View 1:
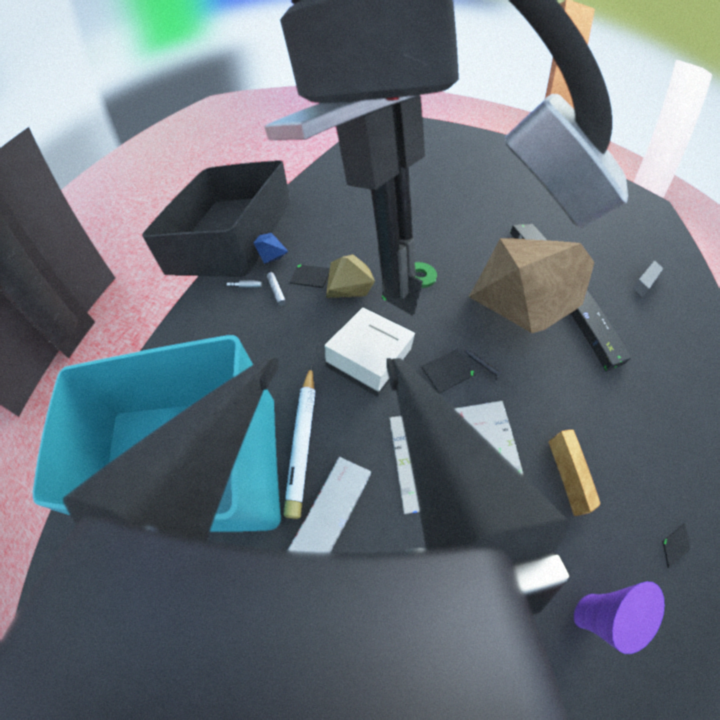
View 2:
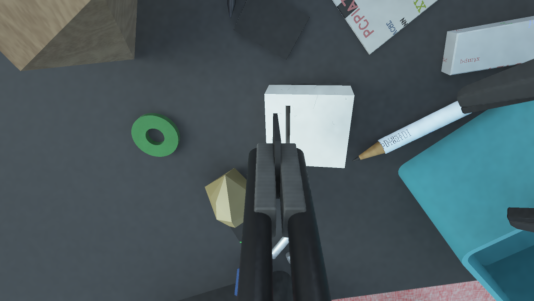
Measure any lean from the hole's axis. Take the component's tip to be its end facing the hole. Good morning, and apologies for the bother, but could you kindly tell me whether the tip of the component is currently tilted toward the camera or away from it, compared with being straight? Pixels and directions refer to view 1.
Away

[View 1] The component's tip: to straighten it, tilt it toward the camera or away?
Toward, by 10°.

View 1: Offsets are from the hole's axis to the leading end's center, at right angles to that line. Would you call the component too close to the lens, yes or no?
No

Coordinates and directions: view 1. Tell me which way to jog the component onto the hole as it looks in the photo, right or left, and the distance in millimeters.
Left, 6.7 millimeters

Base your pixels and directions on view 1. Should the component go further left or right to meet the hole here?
left
